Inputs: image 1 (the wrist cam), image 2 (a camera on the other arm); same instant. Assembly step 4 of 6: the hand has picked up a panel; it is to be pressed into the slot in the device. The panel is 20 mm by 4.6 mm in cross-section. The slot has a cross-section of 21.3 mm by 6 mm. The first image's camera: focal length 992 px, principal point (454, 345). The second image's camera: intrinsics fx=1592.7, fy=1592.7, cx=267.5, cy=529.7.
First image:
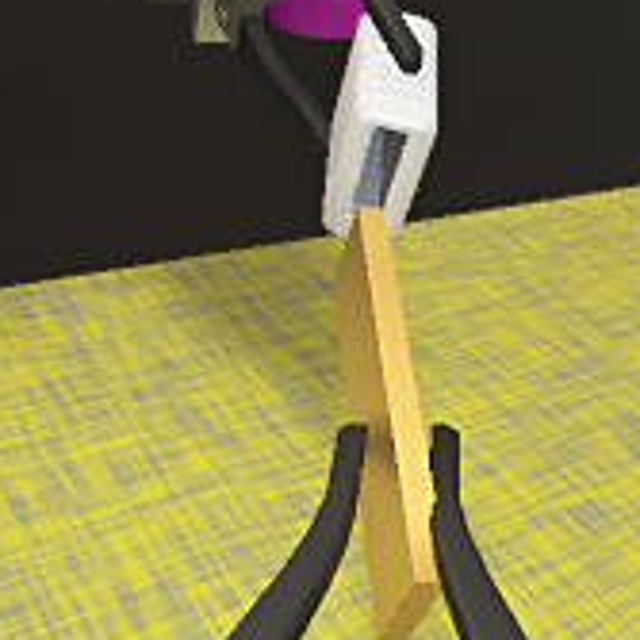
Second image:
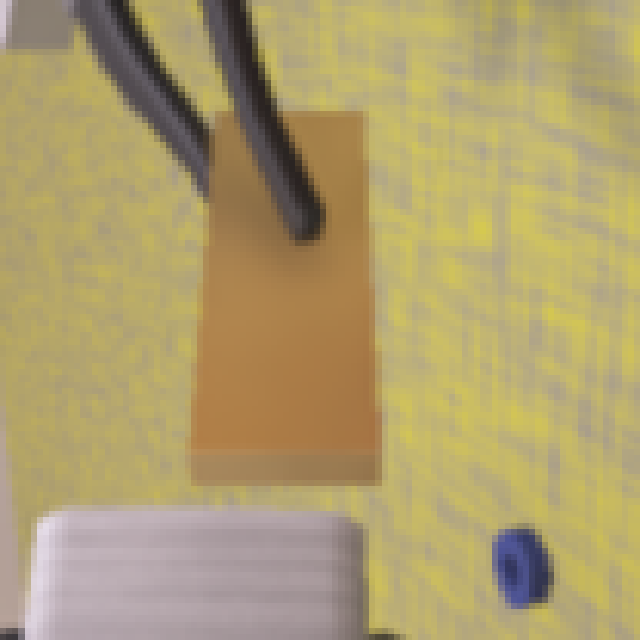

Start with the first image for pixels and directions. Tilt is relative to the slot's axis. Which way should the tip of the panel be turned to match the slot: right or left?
Right

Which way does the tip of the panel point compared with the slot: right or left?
Left

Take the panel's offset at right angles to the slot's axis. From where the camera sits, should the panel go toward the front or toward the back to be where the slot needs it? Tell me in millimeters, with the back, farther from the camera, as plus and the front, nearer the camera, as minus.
-9.4 mm

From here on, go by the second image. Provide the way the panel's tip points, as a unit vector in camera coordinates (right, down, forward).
[-0.02, 0.70, -0.71]

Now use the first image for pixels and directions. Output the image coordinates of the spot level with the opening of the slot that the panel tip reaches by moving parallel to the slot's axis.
(358, 215)

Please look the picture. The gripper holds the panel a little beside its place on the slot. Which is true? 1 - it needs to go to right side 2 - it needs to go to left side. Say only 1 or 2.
1

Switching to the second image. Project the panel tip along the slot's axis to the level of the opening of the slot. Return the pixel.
(284, 531)

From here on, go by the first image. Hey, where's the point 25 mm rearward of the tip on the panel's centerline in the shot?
(373, 358)

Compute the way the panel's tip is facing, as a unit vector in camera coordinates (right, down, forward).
[-0.17, -0.79, 0.59]

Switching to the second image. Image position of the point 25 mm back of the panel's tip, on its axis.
(287, 324)

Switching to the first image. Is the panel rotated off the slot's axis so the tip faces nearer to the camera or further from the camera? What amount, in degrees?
2° nearer

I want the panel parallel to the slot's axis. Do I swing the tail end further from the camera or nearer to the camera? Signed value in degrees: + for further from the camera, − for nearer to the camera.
-2

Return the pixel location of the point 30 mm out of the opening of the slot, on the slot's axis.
(370, 304)

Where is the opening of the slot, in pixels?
(376, 177)

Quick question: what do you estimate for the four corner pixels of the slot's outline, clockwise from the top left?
(374, 127), (408, 135), (378, 223), (347, 216)

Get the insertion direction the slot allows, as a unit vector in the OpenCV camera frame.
[-0.01, -0.77, 0.63]

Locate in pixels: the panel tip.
(356, 246)

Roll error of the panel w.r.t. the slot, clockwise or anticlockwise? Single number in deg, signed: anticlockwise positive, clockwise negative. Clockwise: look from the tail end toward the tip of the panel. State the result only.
-1

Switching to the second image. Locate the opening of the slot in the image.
(187, 536)

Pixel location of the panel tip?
(284, 470)

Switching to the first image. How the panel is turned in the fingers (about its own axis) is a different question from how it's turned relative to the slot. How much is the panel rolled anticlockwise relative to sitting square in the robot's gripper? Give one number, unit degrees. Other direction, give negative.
-18

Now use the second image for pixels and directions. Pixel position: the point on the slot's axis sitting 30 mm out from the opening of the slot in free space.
(199, 320)
